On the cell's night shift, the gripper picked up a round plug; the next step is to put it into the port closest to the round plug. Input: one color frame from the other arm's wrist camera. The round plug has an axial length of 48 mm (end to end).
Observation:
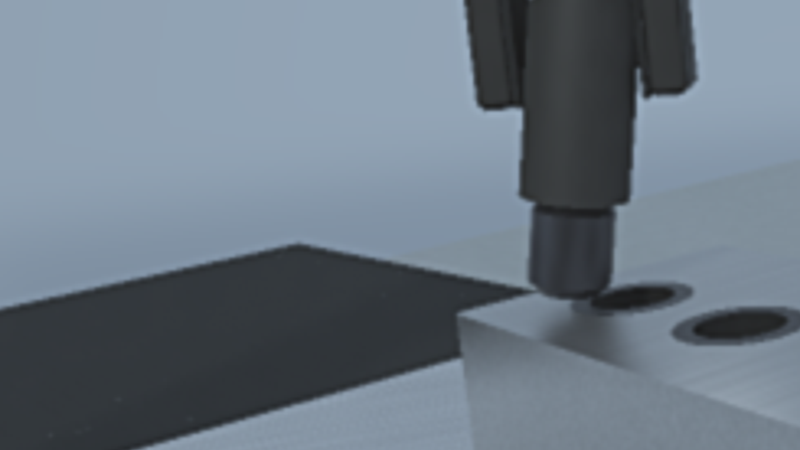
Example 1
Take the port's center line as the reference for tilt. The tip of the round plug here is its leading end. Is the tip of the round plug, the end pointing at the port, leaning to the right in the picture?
No
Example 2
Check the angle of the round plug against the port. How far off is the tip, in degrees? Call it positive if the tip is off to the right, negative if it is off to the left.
-10°
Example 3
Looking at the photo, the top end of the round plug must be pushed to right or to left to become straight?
left
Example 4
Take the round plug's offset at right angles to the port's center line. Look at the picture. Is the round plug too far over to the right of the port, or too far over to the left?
left
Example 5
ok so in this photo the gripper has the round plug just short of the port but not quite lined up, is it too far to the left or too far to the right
too far to the left
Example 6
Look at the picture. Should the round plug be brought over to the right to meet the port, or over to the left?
right
